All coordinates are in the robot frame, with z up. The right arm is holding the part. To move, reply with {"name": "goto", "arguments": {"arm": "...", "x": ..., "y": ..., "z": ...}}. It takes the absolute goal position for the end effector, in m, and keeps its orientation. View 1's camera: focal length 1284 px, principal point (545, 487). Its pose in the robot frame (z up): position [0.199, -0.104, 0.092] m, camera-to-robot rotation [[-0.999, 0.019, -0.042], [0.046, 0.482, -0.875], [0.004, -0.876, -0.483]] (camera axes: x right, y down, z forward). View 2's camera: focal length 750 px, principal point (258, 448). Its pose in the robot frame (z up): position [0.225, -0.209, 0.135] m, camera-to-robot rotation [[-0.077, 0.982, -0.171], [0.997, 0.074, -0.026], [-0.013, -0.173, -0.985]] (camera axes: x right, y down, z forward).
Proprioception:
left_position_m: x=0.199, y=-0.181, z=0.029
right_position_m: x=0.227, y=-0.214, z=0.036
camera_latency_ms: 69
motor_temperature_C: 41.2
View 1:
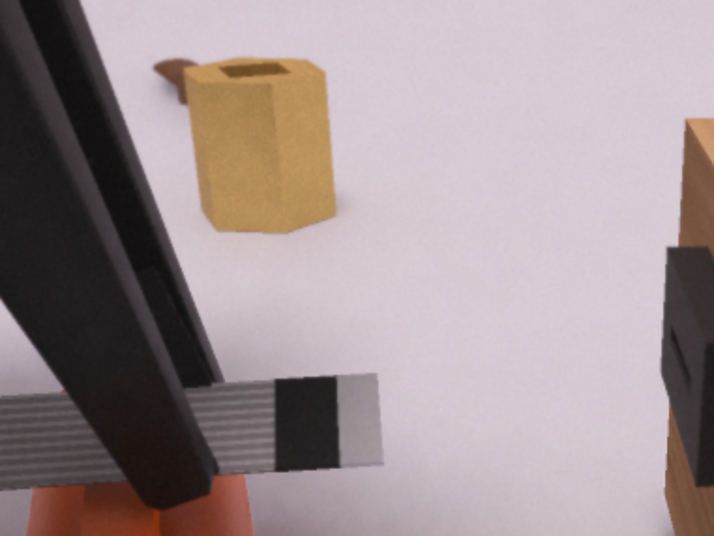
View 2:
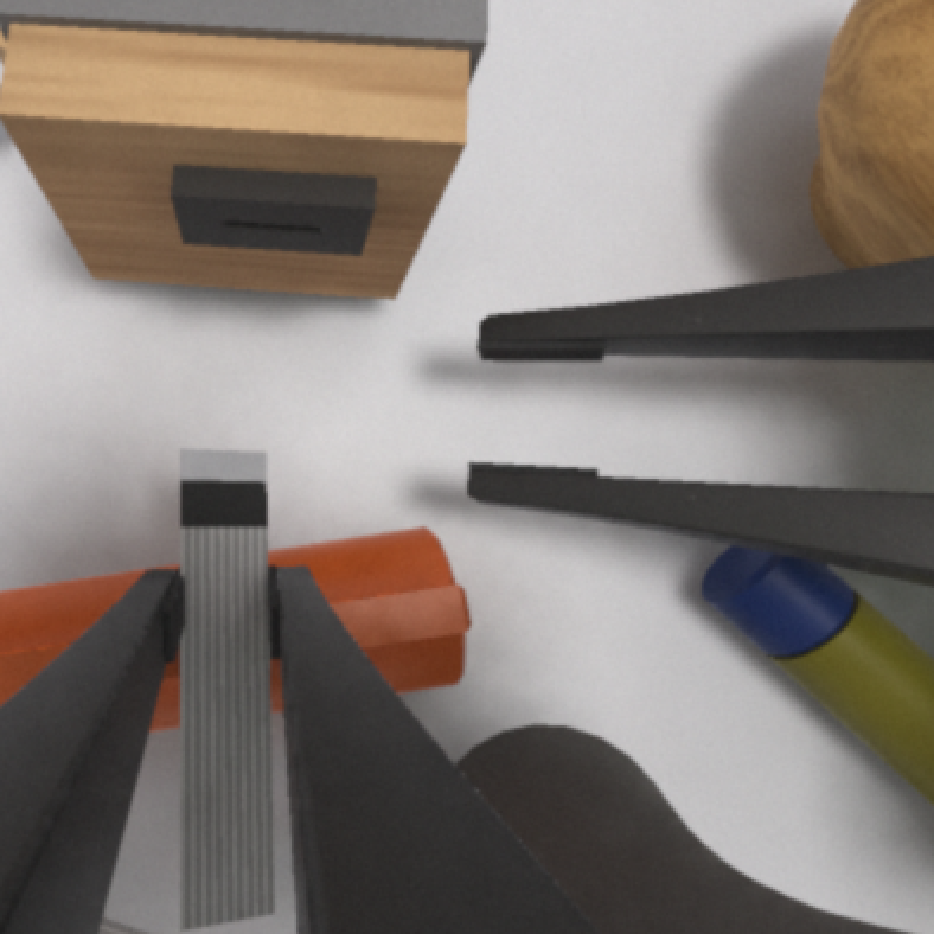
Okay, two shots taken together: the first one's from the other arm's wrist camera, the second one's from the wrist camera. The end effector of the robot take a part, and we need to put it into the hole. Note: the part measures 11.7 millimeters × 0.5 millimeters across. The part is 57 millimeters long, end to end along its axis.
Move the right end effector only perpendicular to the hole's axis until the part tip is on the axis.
{"name": "goto", "arguments": {"arm": "right", "x": 0.227, "y": -0.210, "z": 0.043}}
